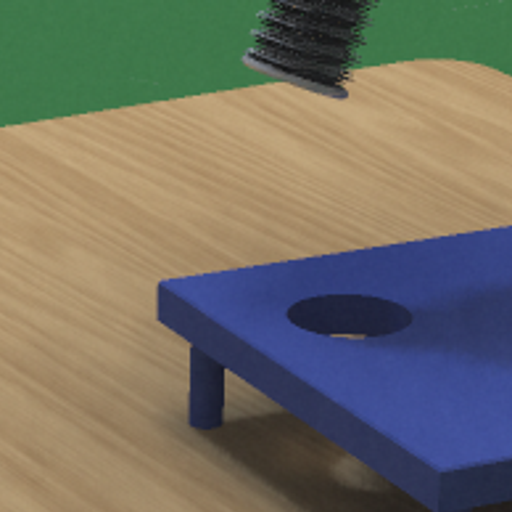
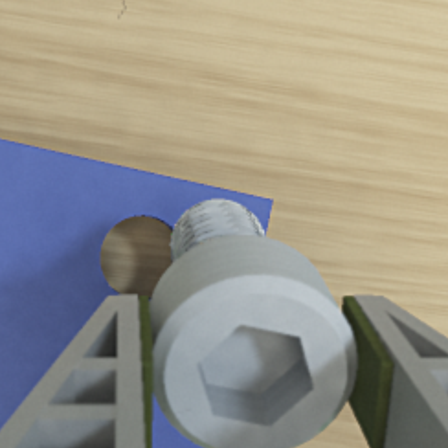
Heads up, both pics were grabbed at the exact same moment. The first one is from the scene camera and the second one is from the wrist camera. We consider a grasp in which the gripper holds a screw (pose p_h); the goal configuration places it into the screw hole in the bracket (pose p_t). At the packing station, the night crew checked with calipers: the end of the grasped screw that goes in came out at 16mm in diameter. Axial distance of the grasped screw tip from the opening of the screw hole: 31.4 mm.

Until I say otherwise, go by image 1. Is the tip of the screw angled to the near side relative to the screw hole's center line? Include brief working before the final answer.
If it were straight, the screw would be seen about 74° from end-on
It's seen about 86° from end-on
Its rear end leans 86 - 74 = 12° to the far side, so its tip points to the near side
Final answer: yes
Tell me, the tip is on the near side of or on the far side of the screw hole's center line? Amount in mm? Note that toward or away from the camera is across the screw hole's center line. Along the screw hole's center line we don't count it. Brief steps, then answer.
Tip at (293, 81), screw hole at (349, 315)
Gap along the axis ≈ 31.4 mm
Pushed straight in, it lands at (284, 301)
Its miss has a component of 12.0 px to the far side
Scale that way ≈ 2.46 px/mm
Offset = 12.0 / 2.46 = 4.9 mm
Final answer: far side, 4.9 mm
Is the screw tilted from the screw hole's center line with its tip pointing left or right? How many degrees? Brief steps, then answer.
Tip at (293, 81)
10 mm back along its center line: (318, 10)
If it were straight, that would be at (296, 8)
The difference has a component of 22.2 px right
At about 7.42 px/mm, that's 22.2 / 7.42 = 3.0 mm
Its rear end leans asin(3.0 / 10) = 17° that way, so its tip points left
Final answer: left, 17°
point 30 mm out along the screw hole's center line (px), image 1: (360, 103)
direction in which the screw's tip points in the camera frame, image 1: [-0.32, 0.91, 0.27]
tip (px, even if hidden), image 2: (216, 241)
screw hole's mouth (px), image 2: (142, 257)
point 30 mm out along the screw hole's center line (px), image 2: (157, 262)
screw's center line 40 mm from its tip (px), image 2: (250, 359)
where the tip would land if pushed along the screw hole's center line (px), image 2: (190, 241)
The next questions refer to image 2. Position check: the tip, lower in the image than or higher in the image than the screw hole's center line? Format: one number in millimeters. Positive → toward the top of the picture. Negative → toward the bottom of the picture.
3.4
